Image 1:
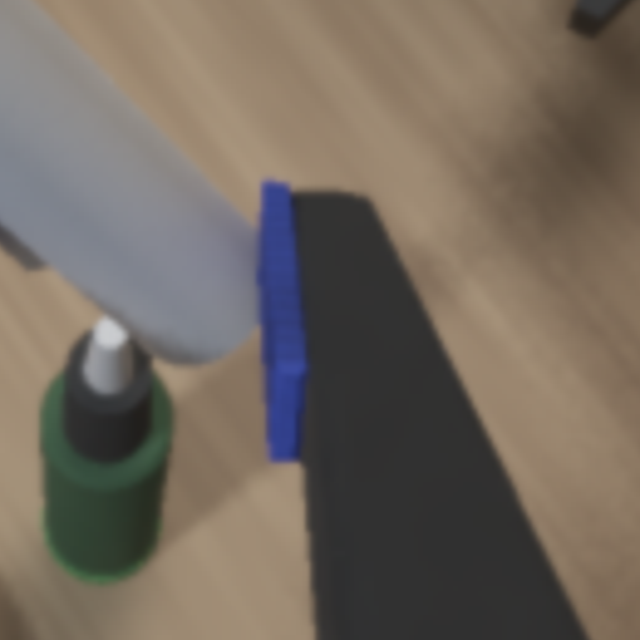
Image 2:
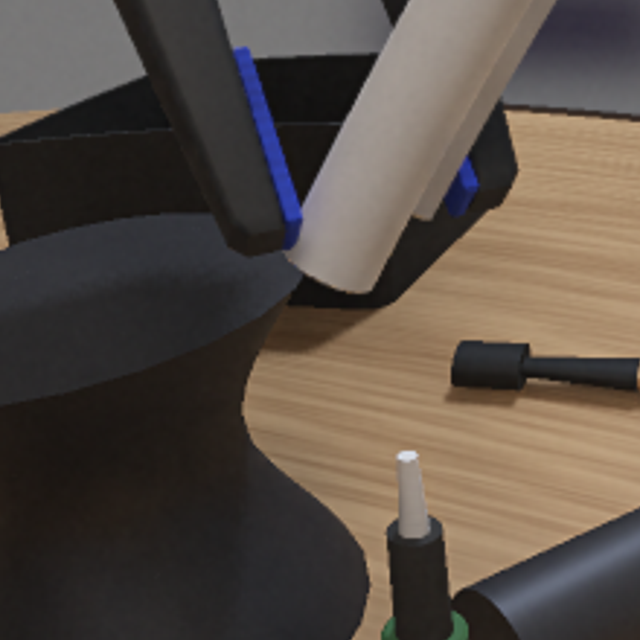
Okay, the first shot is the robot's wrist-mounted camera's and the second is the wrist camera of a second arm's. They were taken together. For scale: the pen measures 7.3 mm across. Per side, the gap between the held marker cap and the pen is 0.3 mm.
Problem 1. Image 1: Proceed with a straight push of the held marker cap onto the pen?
Not yet. Swing the held marker cap's upper end 29.0° right and 9.8° down in the image, pivoting on its lower end. Shift the held marker cap 5.6 mm left and 3.5 mm up in the image. Then push it straight on.
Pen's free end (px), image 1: (110, 332)
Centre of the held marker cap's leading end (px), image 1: (203, 291)
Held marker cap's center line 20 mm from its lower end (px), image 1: (46, 141)
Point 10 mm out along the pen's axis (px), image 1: (112, 291)
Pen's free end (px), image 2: (407, 455)
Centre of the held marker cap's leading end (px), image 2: (327, 269)
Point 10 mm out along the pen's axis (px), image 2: (399, 374)
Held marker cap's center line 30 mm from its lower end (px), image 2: (466, 6)
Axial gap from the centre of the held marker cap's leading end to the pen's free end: 22.2 mm
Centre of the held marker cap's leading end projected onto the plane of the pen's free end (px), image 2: (349, 455)
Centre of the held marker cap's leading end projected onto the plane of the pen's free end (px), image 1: (189, 382)
